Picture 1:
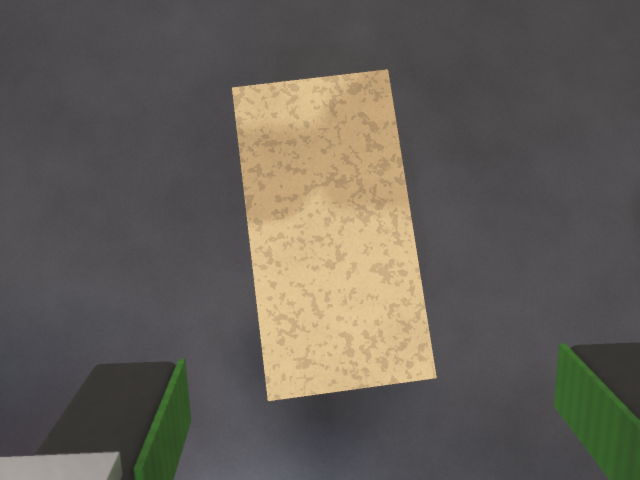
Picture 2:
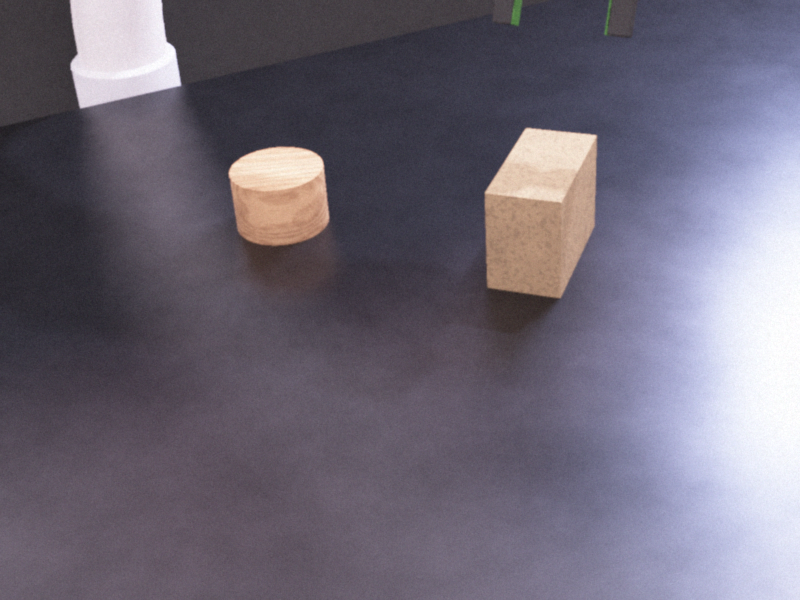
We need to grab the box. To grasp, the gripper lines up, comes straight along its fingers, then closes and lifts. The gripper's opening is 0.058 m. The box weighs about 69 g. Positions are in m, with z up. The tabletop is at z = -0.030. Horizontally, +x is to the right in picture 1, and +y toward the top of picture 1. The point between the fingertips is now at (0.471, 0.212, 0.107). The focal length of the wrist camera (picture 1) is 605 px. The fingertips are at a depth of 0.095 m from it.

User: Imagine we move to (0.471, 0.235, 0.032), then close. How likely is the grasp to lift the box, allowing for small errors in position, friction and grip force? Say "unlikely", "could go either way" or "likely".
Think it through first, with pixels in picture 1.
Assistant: Open fingertips: (242, 281) and (444, 274)
Their height above the table: 0.062 m
Way in: clear.
The fingers overlap it by 0.007 m from their tips.
Width at the pads: 0.046 m
Once gripped, the pads press on it about 5° from head-on.
Weight: about 69 g
Center of mass: (327, 245)
The pads can hold that.
Answer: likely
